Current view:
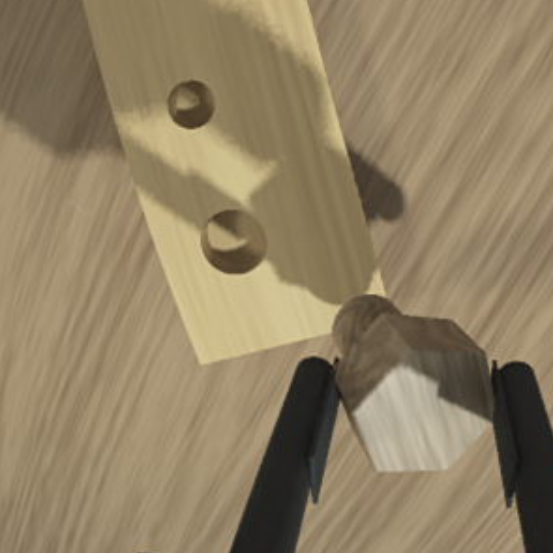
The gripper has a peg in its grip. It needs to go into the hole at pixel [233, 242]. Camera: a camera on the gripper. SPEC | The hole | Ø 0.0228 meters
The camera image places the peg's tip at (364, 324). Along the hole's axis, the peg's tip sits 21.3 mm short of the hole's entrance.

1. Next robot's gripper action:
Swing the peg's back end 15 deg left, pivoting on its tip. Shift the peg 46.0 mm left and 12.2 mm toward the camera. Then guide it straight in.
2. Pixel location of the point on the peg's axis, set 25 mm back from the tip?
(391, 362)
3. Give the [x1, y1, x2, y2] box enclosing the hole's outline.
[200, 209, 266, 274]
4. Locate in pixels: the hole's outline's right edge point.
(266, 248)
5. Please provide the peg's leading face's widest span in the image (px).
58 px
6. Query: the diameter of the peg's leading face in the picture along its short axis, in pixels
50 px
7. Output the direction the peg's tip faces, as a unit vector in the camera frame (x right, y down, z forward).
[-0.35, -0.28, 0.89]
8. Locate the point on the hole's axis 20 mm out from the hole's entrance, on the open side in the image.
(223, 261)
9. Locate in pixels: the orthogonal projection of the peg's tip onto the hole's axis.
(222, 262)
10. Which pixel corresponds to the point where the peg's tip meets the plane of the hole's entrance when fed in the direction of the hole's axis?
(361, 299)
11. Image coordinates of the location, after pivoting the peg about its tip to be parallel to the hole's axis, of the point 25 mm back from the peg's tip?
(369, 361)
